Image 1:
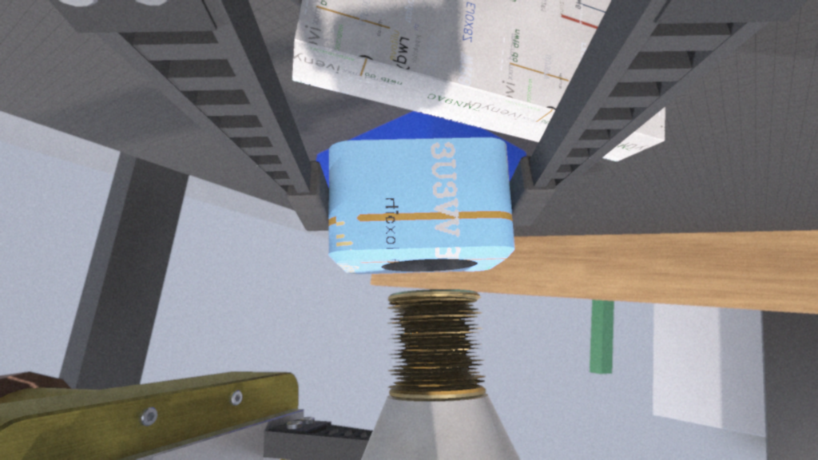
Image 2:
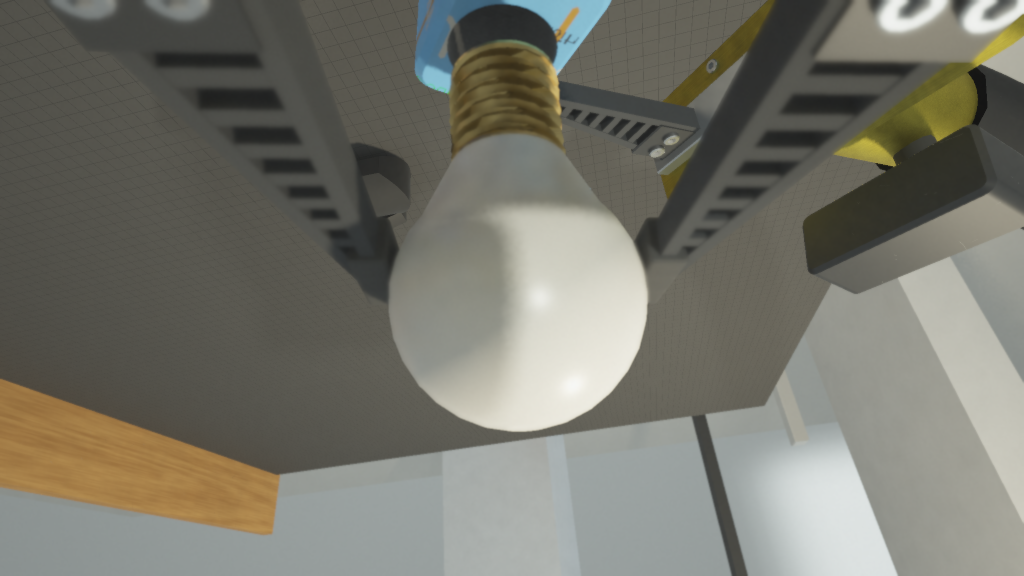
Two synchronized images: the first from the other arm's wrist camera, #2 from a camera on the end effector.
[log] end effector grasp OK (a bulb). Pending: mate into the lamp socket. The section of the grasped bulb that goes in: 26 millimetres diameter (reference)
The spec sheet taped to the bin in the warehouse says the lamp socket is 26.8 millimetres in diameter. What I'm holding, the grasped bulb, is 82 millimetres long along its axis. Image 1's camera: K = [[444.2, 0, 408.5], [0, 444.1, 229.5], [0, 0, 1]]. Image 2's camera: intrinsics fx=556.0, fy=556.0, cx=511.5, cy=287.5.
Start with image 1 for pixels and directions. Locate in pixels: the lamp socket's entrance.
(429, 265)
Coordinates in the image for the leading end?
(433, 294)
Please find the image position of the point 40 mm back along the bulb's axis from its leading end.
(439, 454)
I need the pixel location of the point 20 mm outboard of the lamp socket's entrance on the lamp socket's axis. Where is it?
(432, 340)
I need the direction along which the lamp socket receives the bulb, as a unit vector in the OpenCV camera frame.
[-0.03, -0.98, 0.21]
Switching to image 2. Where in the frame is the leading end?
(503, 79)
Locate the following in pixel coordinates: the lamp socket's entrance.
(502, 51)
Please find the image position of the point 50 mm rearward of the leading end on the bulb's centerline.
(515, 270)
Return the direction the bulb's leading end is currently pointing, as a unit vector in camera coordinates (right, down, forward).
[-0.06, -0.92, 0.38]
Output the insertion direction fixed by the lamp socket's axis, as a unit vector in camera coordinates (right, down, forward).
[-0.02, -0.92, 0.39]
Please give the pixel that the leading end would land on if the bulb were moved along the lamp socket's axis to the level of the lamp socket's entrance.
(502, 53)
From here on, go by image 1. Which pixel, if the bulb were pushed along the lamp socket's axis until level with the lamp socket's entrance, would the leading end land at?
(432, 265)
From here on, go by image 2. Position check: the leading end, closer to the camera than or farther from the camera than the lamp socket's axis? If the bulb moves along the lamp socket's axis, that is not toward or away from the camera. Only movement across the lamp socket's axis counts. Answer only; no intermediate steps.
farther
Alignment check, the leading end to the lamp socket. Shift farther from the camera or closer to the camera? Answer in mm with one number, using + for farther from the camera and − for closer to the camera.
-0.9
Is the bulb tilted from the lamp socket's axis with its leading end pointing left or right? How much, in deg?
left, 2°
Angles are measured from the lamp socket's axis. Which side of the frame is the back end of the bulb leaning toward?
Right
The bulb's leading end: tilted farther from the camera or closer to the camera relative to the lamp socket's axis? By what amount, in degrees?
closer, 1°
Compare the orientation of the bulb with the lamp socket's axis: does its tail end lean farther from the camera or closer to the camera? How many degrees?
farther, 1°
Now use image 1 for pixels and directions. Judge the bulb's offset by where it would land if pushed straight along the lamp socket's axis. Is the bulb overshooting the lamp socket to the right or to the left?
right
